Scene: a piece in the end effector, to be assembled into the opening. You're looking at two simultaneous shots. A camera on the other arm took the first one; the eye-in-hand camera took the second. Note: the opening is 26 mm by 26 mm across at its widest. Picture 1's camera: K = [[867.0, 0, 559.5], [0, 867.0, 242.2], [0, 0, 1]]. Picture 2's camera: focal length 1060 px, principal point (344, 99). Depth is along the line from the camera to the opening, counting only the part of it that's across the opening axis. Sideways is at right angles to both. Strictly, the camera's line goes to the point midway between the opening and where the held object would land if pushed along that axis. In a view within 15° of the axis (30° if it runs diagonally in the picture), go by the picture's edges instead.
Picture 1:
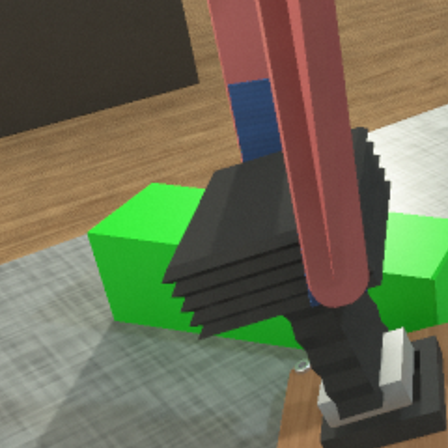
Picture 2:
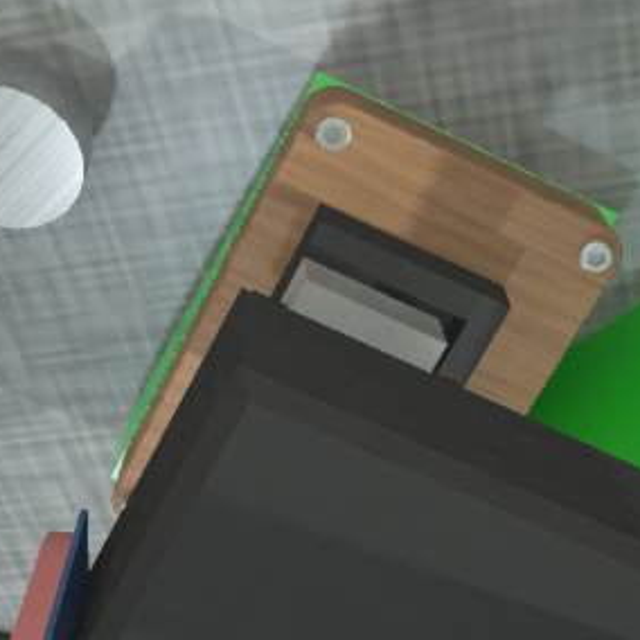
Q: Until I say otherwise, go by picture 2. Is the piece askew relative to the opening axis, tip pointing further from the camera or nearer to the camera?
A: further
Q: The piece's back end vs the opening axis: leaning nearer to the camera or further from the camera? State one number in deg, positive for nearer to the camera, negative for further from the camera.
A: 3
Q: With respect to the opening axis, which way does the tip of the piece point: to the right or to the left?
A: left
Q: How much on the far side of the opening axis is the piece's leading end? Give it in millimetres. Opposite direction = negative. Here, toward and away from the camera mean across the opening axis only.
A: -3.6
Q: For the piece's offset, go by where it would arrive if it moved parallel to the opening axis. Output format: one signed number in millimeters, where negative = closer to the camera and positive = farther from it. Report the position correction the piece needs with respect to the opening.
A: 3.6
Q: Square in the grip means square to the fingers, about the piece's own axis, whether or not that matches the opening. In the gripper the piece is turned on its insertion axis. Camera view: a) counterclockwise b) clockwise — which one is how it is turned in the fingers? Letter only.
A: b
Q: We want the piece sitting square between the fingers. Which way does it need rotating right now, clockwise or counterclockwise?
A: It needs rotating counterclockwise, by 22°.
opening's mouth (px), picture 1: (381, 385)
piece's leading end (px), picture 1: (375, 389)
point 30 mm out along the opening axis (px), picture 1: (350, 312)
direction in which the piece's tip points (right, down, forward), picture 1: [0.26, 0.81, 0.52]
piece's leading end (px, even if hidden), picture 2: (336, 348)
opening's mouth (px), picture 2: (368, 351)
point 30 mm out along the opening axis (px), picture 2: (377, 454)
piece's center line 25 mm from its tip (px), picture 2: (347, 426)
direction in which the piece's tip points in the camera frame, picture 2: [-0.07, -0.24, 0.97]
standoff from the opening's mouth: 4.4 mm
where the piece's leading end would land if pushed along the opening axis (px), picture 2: (335, 335)
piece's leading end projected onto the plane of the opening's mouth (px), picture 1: (379, 399)
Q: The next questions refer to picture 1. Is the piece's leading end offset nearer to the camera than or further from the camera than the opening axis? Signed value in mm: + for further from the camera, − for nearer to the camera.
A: -6.3
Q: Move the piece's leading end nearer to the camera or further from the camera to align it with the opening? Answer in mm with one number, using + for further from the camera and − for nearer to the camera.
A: 6.3
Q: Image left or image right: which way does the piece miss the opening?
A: Image left
